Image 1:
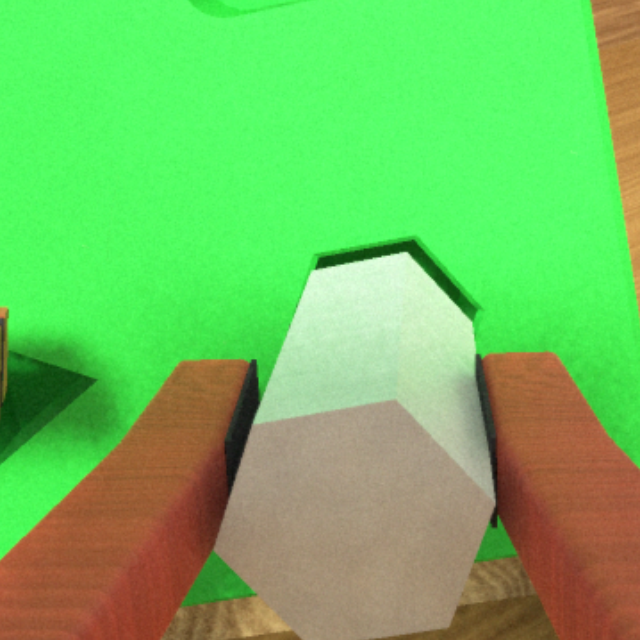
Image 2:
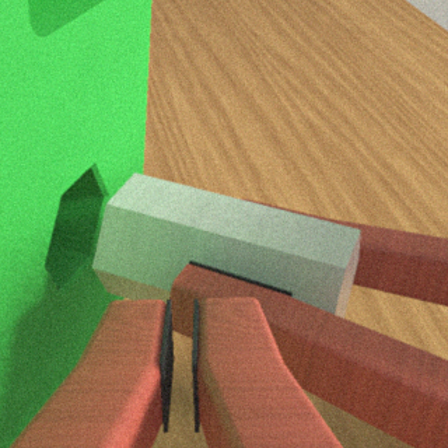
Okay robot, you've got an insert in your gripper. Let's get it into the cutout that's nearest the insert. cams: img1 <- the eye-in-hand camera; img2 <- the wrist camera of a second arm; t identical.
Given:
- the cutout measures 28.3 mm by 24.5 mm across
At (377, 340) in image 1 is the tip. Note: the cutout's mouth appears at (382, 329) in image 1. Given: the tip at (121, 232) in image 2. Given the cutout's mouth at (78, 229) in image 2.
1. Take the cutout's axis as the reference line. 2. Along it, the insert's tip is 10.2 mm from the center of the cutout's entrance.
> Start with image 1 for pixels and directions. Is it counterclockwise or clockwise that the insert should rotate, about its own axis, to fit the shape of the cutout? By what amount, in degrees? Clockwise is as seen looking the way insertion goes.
clockwise, 1°
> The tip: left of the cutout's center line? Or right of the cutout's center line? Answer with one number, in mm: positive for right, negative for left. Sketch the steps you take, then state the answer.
Tip at (377, 340), cutout at (382, 329)
Gap along the axis ≈ 10.2 mm
Pushed straight in, it lands at (378, 314)
Its miss has a component of 4.7 px left
Scale that way ≈ 6.83 px/mm
Offset = 4.7 / 6.83 = 0.7 mm
=> -0.7
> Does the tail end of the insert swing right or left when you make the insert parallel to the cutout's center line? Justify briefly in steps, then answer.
Tip at (377, 340)
30 mm back along its center line: (363, 438)
If it were straight, that would be at (370, 444)
The difference has a component of 7.3 px left
At about 9.29 px/mm, that's 7.3 / 9.29 = 0.8 mm
Its tail end leans asin(0.8 / 30) = 2° that way, so its tip points right
=> right
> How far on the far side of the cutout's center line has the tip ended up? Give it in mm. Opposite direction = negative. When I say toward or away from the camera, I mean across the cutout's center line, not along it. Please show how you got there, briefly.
Image 1: tip at (377, 340), cutout at (382, 329)
Image 2: tip at (121, 232), cutout at (78, 229)
Let g be the gap along the axis, d the offset away from image 1's camera, and s the offset to the right in image 1
s ≈ -0.7 mm
In image 1 it looks 1.5 mm out along the axis: 0.36 g + 0.93 d + 0.01 s = 1.5
In image 2 it looks 8.9 mm out along the axis: 0.92 g + 0.16 d + 0.35 s = 8.9
Solving: g = 10.4 mm, d = -2.4 mm
=> -2.4
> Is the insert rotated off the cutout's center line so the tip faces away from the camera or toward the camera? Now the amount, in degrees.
away, 1°
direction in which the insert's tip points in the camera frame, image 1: [0.09, -0.21, 0.97]
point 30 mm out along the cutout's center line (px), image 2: (207, 267)
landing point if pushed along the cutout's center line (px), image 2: (78, 220)
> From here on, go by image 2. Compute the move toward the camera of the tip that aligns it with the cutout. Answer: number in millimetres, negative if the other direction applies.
-1.5
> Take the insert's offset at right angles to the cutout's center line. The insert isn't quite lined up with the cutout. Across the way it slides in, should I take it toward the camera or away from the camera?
away
